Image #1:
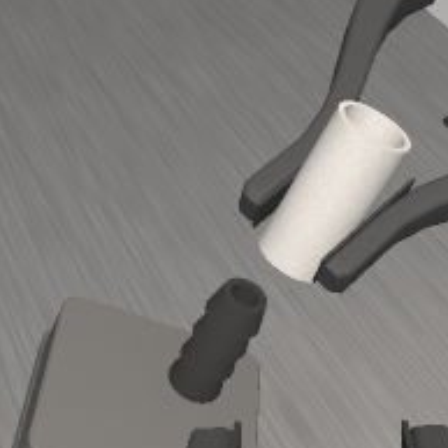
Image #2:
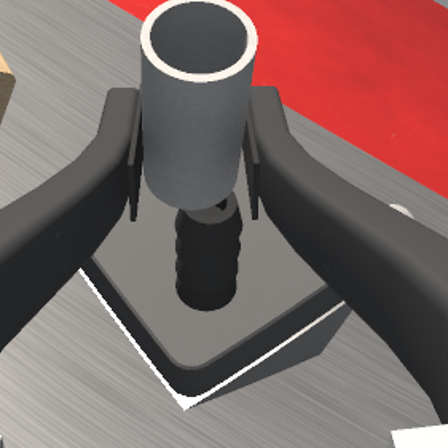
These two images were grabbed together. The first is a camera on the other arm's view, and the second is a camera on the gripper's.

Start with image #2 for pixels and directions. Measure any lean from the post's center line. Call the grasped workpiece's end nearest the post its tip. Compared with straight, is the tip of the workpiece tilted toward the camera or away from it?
The tip is tilted 7° away from the camera.

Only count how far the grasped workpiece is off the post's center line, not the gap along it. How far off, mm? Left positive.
3.3 mm

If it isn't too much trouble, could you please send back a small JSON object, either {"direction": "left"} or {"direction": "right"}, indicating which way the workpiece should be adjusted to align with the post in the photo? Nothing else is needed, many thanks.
{"direction": "right"}

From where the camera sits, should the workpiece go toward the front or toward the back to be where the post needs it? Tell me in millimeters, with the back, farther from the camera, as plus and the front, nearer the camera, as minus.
+3.3 mm

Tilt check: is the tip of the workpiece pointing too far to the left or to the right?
left

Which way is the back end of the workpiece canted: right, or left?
It's canted right.
